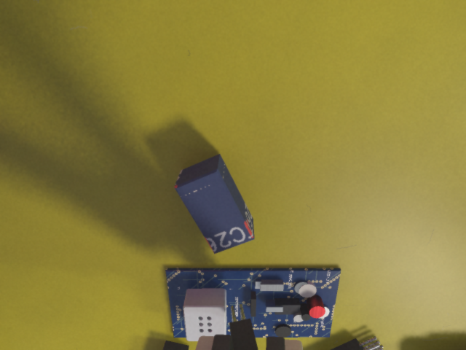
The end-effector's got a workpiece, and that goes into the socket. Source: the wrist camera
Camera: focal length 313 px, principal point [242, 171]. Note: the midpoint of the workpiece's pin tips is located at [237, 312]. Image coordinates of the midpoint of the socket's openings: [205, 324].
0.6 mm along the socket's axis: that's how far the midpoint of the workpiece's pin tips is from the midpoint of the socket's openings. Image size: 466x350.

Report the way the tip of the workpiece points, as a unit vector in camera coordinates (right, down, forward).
[-0.18, -0.40, 0.90]

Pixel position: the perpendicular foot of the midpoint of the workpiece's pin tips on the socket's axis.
[204, 325]

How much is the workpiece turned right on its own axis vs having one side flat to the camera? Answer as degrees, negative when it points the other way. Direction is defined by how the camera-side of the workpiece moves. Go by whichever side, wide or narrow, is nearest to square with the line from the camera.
4.0

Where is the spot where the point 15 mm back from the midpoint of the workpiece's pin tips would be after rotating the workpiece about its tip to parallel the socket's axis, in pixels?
[236, 347]

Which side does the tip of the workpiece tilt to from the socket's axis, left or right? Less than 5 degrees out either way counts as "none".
Left

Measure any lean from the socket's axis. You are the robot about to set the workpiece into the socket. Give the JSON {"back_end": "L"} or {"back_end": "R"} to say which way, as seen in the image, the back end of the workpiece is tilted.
{"back_end": "R"}

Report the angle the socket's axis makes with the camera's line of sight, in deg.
50.6 degrees

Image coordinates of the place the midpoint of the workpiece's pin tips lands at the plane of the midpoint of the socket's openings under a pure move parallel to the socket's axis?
[237, 311]

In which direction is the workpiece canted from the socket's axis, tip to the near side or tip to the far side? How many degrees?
Far side, 1.0 degrees

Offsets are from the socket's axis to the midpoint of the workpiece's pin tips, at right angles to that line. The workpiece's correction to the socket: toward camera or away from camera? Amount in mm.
Away from camera, 8 mm.

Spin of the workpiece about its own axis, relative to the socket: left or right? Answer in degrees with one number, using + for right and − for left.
-4.1

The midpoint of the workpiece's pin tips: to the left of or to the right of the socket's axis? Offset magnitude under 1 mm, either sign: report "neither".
Right
